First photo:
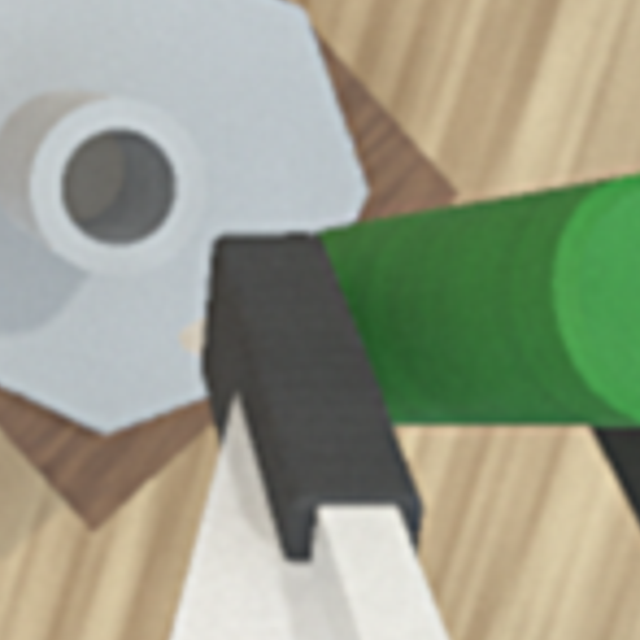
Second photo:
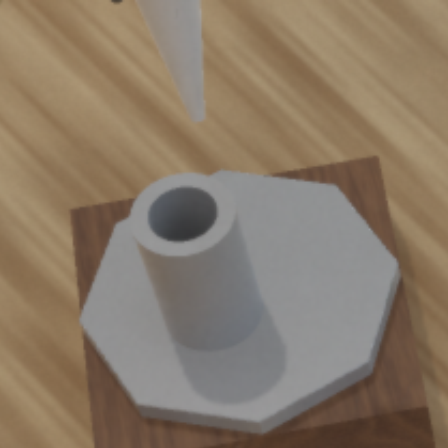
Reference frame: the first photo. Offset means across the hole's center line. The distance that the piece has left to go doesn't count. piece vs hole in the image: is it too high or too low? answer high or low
low
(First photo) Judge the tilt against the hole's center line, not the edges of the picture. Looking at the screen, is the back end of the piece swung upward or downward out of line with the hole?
upward
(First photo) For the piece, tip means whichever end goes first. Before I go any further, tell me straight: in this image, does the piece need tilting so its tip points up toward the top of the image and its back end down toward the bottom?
Yes
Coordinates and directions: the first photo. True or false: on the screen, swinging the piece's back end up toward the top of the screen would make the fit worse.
True
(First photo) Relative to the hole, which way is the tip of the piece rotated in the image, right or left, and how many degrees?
Left, 12.9 degrees
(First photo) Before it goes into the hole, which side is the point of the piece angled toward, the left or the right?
It's angled toward the left.
